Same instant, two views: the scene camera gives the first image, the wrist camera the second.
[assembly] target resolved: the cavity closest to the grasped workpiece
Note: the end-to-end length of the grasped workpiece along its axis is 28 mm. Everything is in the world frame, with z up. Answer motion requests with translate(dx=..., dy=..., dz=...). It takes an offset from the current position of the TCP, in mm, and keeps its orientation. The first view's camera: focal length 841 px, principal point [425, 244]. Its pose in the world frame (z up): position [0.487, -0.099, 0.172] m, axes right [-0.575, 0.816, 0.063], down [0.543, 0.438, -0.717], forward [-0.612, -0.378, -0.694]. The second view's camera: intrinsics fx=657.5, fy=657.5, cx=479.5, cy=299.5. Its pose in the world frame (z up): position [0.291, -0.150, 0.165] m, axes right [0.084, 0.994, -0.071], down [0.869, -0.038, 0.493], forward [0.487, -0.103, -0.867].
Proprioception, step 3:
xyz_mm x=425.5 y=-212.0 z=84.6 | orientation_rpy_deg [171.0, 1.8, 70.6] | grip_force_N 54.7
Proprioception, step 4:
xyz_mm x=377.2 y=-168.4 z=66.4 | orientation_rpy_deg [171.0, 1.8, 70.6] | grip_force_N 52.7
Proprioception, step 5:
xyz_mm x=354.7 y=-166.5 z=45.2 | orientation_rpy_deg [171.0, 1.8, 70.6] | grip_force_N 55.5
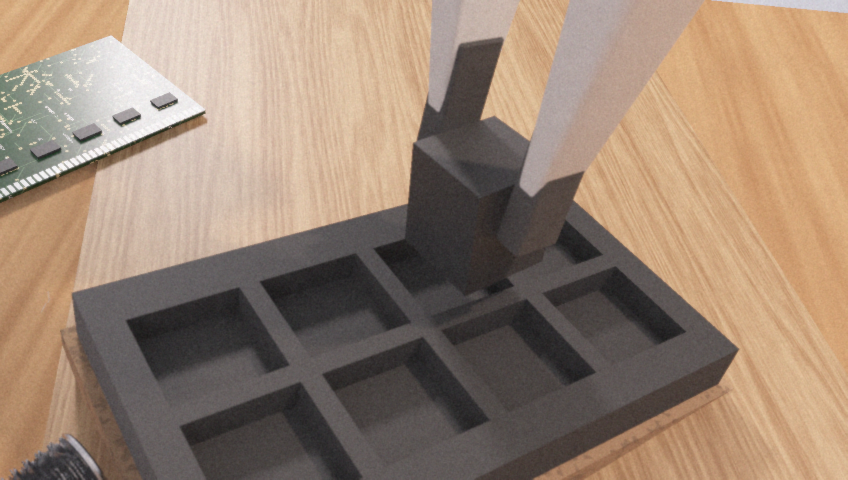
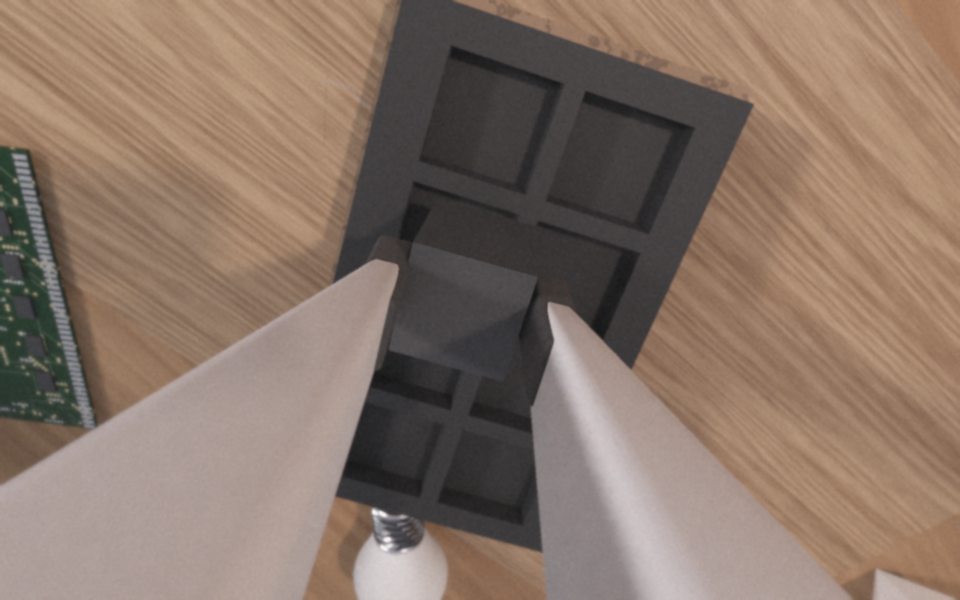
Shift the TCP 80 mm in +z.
translate(dx=0.0, dy=0.0, dz=80.0)

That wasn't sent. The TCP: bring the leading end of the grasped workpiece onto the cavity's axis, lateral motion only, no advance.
translate(dx=-0.2, dy=-6.7, dz=0.3)

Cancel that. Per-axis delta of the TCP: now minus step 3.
x=-70.8 y=45.5 z=-39.4
